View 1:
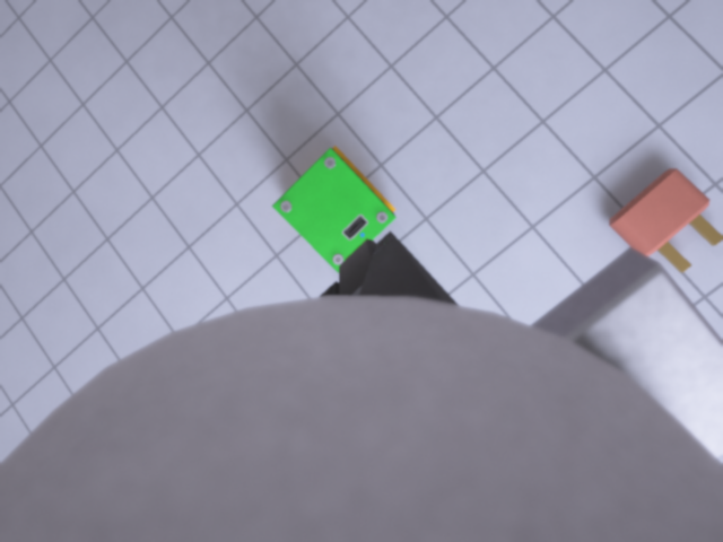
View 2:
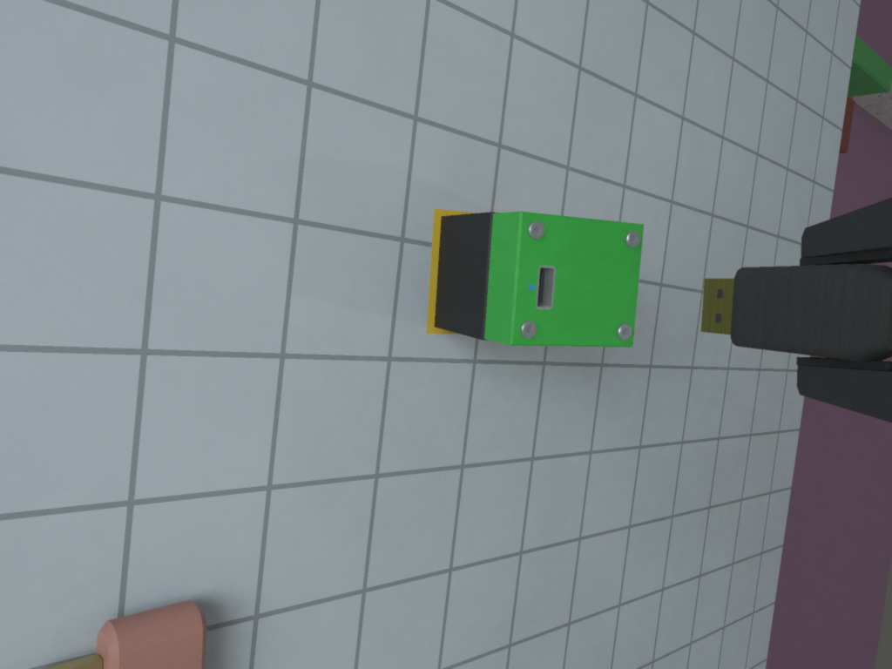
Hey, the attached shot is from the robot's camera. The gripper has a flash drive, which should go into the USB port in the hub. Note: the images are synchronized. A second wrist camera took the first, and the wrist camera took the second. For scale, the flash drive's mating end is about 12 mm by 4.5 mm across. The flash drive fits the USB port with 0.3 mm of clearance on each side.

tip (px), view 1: (360, 252)
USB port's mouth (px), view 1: (355, 227)
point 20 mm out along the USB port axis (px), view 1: (355, 231)
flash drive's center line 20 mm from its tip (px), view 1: (363, 267)
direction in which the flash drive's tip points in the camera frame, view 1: [-0.05, -0.29, 0.96]
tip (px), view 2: (710, 305)
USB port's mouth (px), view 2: (545, 287)
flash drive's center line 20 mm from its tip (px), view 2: (777, 308)
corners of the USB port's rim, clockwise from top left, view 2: (540, 267), (553, 268), (550, 307), (537, 307)
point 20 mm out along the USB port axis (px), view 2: (581, 291)
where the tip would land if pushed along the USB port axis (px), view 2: (538, 287)
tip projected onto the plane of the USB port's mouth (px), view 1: (358, 231)
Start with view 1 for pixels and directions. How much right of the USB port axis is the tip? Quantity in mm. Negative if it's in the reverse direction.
1.9
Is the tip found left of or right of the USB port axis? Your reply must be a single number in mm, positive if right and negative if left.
1.9
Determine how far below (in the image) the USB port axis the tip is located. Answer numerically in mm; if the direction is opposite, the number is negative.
1.9
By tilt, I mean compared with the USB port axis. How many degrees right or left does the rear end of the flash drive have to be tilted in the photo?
2° left.
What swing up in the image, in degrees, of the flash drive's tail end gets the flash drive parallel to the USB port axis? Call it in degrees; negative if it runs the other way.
6
